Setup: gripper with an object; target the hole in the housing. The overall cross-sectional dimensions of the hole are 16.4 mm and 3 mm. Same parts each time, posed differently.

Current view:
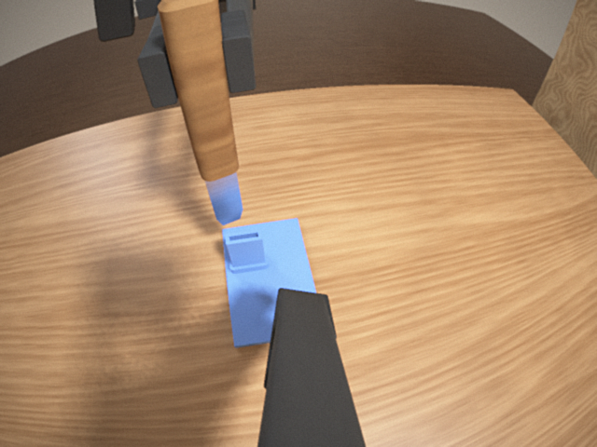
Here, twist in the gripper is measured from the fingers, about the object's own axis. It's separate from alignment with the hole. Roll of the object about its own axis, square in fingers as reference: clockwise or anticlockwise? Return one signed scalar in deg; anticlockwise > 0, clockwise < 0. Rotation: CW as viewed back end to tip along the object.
15

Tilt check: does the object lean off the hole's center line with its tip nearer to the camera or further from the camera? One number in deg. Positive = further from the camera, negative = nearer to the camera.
4

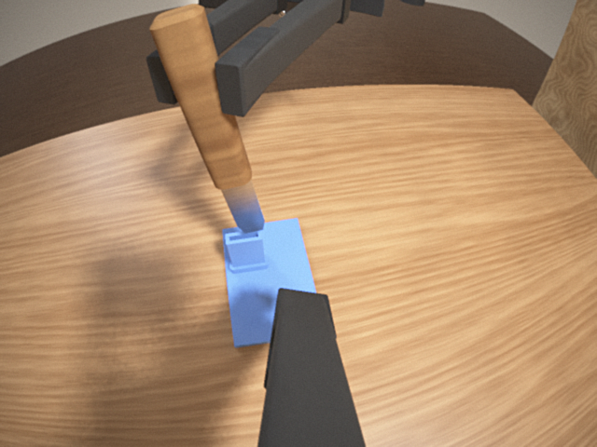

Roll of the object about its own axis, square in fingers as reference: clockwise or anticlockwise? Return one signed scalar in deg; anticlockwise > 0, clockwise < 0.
29

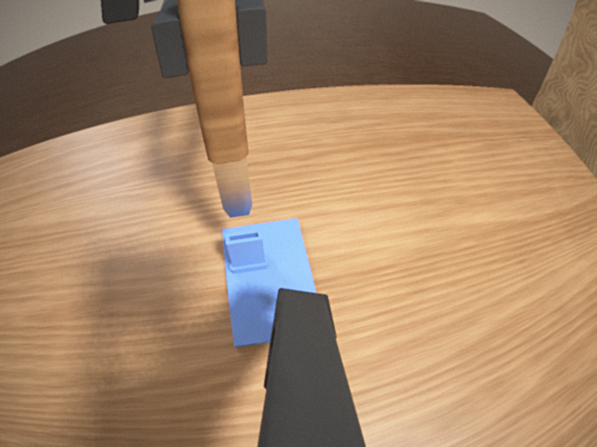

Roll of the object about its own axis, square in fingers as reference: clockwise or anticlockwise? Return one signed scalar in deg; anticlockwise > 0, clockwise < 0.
0

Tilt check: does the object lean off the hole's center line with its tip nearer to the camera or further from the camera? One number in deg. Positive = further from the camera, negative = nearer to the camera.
0

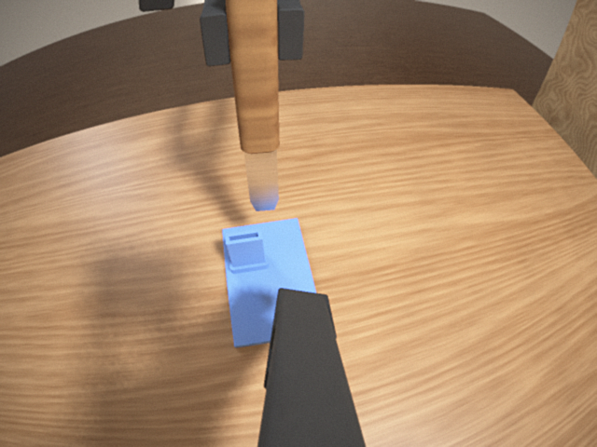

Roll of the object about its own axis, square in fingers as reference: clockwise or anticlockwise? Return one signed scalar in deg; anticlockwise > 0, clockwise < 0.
0

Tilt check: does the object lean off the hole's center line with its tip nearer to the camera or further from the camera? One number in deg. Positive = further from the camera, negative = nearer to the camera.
-4

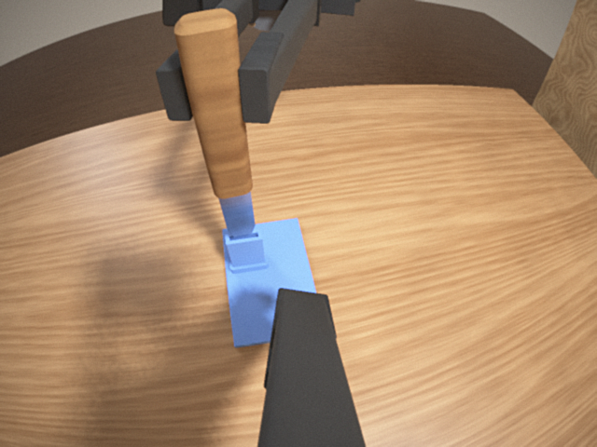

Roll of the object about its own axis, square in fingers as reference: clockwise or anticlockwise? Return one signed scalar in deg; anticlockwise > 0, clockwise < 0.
21

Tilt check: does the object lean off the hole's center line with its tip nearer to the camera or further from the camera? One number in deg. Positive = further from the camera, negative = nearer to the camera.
5

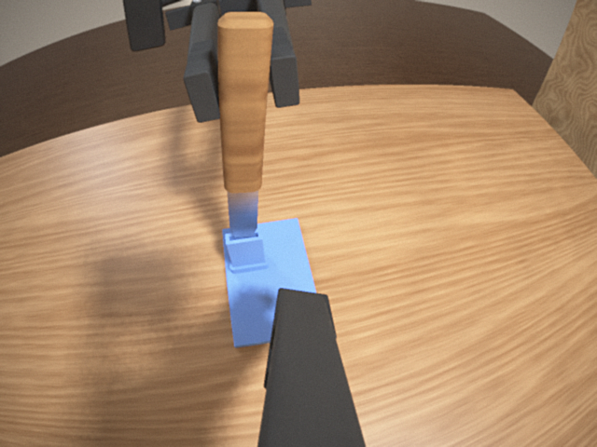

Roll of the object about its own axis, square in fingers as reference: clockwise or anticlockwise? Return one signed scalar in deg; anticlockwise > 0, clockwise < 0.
0

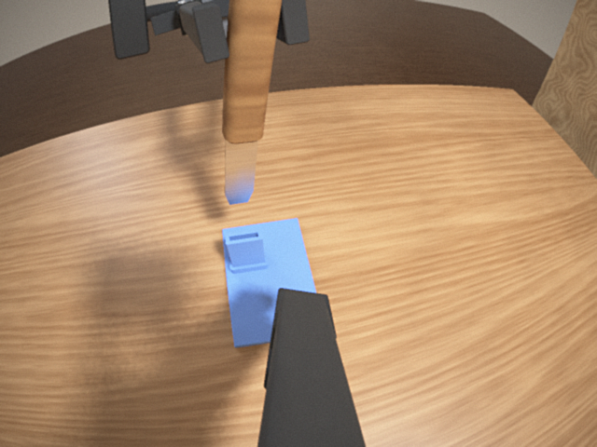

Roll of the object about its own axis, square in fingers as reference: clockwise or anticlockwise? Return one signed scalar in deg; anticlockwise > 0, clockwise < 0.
2

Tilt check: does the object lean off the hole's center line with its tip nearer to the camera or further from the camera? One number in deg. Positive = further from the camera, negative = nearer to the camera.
-3

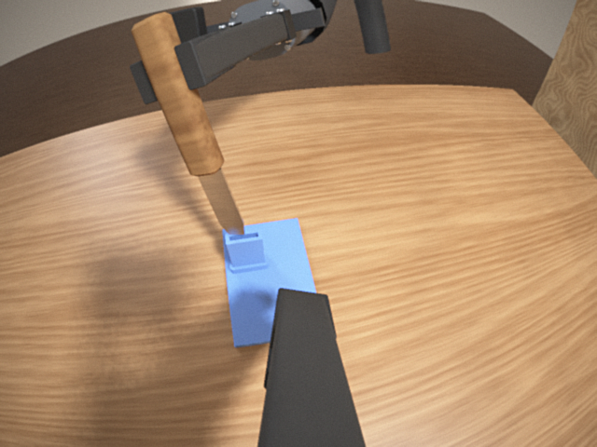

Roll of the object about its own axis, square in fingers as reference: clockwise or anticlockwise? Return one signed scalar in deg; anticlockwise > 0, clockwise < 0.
0

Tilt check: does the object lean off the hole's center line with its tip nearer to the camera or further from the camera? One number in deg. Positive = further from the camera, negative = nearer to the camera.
-19
